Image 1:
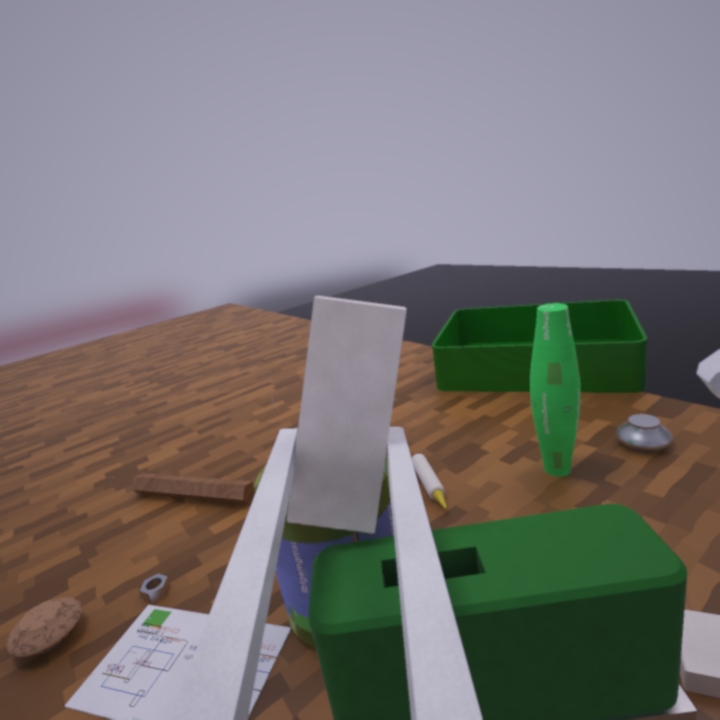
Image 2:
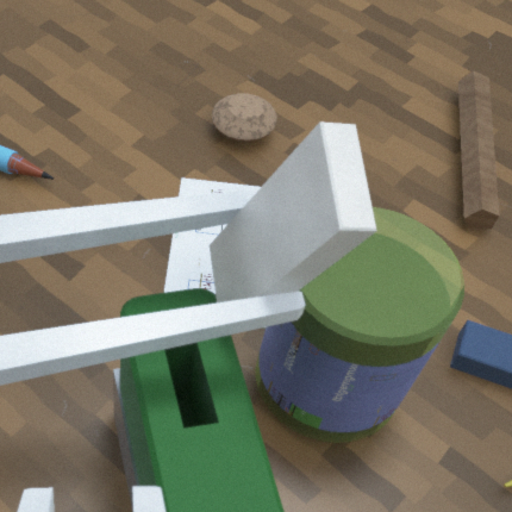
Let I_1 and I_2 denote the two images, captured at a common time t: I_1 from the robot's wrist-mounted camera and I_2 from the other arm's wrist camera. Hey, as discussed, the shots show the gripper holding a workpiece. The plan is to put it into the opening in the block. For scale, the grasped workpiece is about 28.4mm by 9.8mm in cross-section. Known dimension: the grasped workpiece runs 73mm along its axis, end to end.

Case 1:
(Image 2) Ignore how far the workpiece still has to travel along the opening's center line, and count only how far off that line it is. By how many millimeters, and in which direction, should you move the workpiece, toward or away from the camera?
34.0 mm toward the camera
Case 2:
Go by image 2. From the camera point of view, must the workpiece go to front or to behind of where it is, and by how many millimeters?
To front, 34.0 mm
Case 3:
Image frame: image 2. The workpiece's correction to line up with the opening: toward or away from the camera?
Toward
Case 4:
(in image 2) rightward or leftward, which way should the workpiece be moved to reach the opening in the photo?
leftward
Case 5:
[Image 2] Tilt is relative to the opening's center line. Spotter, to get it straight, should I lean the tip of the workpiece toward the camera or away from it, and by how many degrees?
Toward the camera, 11°
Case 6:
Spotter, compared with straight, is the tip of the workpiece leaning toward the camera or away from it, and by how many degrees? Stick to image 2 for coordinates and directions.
Away from the camera, 11°
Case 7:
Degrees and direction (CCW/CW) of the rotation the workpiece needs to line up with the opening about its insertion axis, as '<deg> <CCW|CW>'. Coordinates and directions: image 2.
2 CCW
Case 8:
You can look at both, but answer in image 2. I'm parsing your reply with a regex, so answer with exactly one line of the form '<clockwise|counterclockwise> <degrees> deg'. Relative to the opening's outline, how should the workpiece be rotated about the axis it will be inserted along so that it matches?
counterclockwise 2 deg
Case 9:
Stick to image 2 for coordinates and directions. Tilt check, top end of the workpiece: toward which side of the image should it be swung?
Left
